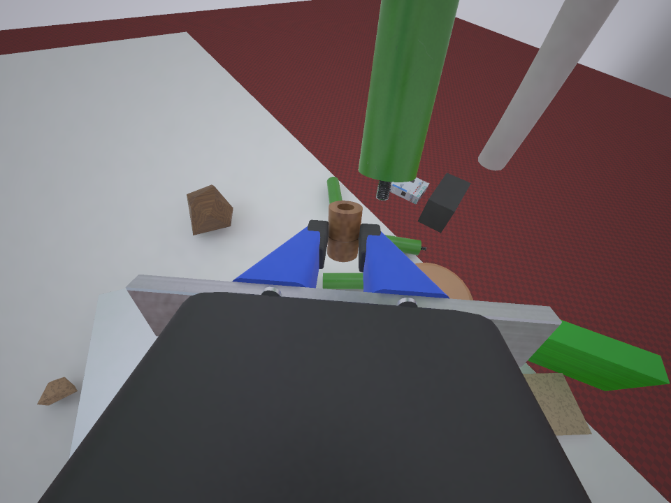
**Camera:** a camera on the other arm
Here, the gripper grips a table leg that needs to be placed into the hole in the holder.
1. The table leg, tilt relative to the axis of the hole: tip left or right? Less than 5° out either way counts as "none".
none

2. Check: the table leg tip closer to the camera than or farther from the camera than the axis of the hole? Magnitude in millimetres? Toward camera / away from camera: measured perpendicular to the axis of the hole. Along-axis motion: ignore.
Farther, 14.0 mm

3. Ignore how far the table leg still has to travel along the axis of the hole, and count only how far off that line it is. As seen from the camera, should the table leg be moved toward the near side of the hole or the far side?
near

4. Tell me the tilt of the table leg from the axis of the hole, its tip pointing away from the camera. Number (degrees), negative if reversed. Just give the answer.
1

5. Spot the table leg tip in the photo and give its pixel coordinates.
(382, 198)

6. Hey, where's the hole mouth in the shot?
(345, 206)

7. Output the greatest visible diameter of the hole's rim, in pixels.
17 px

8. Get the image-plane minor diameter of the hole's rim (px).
7 px

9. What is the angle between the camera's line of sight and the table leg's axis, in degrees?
70°

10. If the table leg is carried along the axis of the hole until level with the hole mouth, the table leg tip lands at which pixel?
(381, 198)

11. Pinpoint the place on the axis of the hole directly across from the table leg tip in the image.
(345, 206)

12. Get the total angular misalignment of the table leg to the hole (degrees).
2°
